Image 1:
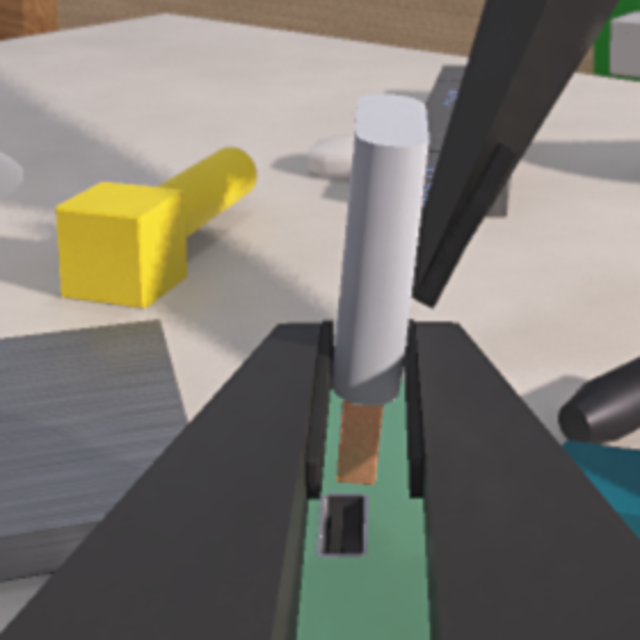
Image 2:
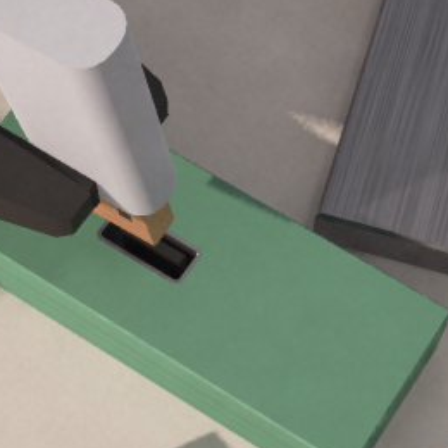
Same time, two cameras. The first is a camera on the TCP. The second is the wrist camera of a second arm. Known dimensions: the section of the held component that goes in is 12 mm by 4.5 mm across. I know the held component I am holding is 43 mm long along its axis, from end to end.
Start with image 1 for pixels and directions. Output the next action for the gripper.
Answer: Swing the held component's back end 6° left and 4° away from the camera, pivoting on its tip. Shift the held component 1.8 mm left and 1.5 mm away from the camera. Then guide it straight in.
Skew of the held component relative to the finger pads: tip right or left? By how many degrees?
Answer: left, 6°
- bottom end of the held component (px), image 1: (356,454)
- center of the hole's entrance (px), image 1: (343,524)
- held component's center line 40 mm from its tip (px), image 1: (389,143)
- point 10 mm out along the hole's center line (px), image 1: (341,450)
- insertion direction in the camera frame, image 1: [0.01, 0.98, 0.21]
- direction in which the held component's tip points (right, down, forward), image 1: [-0.09, 0.95, 0.28]
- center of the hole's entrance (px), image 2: (148,244)
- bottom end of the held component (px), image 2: (126,211)
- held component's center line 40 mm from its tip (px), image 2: (45,25)
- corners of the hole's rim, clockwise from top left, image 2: (121,207), (198,252), (177,281), (99,235)
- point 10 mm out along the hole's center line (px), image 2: (144,207)
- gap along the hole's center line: 10.3 mm
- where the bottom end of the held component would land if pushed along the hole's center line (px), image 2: (131,248)
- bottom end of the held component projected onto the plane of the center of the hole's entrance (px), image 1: (357,531)
